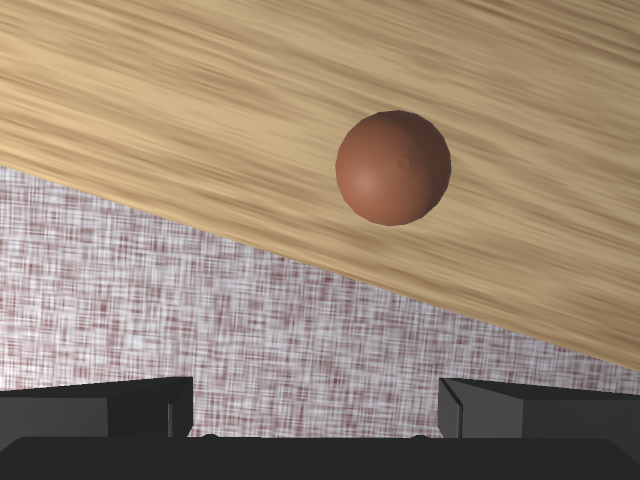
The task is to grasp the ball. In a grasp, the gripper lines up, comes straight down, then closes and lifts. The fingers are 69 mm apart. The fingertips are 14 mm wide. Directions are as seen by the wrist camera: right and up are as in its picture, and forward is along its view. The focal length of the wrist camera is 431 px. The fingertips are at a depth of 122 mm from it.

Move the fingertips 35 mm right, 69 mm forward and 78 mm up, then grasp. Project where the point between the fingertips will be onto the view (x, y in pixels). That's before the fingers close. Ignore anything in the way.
(397, 166)

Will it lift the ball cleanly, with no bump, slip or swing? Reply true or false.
false

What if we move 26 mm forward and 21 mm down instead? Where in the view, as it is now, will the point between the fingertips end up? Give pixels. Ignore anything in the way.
(316, 433)

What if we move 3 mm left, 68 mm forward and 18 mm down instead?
(311, 383)

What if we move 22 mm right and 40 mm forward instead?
(374, 361)
